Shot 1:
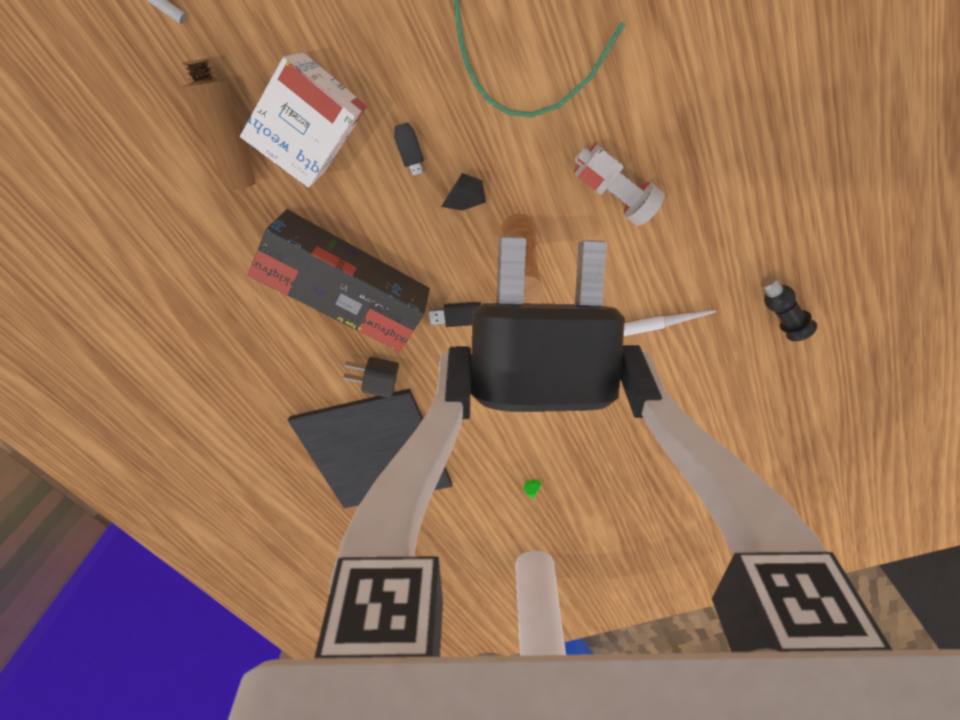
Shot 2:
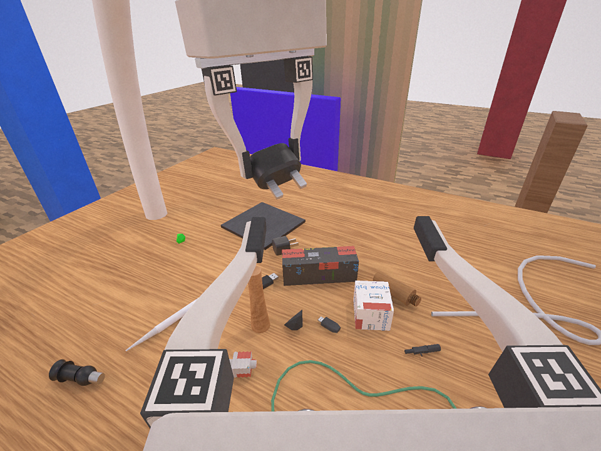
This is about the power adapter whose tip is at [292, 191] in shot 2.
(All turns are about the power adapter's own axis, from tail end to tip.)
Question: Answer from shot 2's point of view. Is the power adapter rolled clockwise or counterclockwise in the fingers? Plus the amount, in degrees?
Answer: Counterclockwise, 10.8°
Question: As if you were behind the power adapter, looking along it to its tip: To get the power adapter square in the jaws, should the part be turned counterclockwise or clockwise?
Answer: Counterclockwise
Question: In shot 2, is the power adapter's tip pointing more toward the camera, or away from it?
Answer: Toward
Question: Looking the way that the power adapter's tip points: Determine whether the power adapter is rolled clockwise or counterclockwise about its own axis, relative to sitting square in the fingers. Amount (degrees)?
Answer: Clockwise, 10.8°
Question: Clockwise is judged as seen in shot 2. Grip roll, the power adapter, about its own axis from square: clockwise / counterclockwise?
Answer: Counterclockwise
